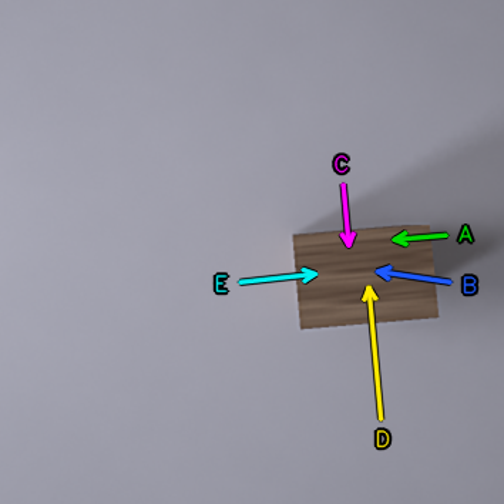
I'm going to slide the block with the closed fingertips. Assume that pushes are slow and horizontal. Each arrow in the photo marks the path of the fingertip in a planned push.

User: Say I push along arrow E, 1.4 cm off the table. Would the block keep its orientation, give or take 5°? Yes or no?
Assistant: Yes
